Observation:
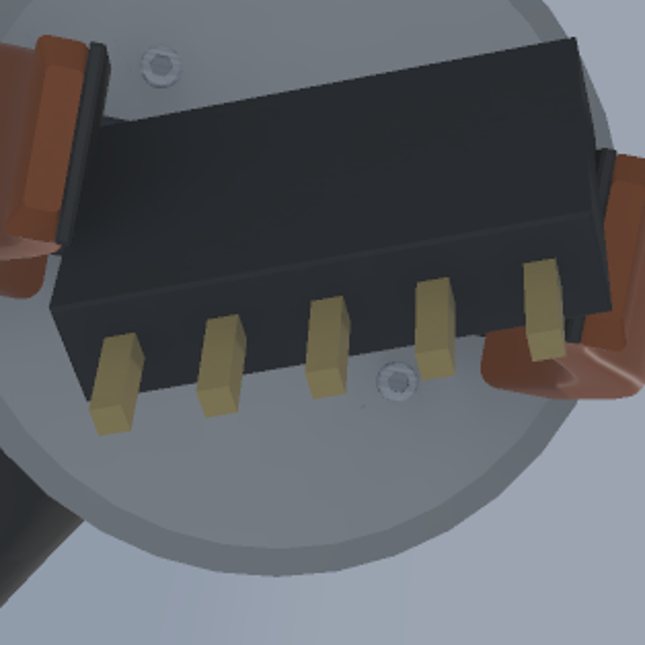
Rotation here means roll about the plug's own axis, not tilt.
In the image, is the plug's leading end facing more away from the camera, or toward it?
Toward

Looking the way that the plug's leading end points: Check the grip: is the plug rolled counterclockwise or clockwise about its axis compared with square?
Clockwise

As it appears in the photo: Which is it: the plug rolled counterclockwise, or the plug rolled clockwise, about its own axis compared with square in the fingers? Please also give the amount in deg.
Counterclockwise, 25.3°
